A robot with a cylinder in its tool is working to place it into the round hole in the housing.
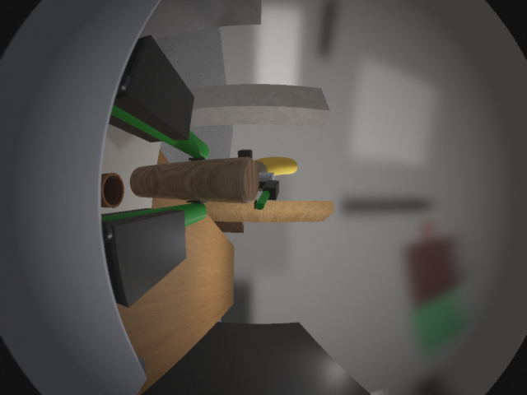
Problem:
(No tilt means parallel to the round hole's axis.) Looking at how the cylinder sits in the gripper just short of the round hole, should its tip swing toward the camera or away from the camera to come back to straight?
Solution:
Its tip should swing 19° toward the camera.
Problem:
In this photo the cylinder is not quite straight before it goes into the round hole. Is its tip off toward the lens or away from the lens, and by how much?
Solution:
Away from the lens, 19°
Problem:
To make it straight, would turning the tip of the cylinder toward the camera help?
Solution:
Yes
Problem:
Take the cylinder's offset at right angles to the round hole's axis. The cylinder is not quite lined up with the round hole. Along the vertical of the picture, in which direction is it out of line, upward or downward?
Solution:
Upward
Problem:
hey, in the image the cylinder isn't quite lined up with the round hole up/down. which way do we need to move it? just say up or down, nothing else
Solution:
down
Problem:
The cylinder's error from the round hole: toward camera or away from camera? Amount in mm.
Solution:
Away from camera, 10.4 mm.
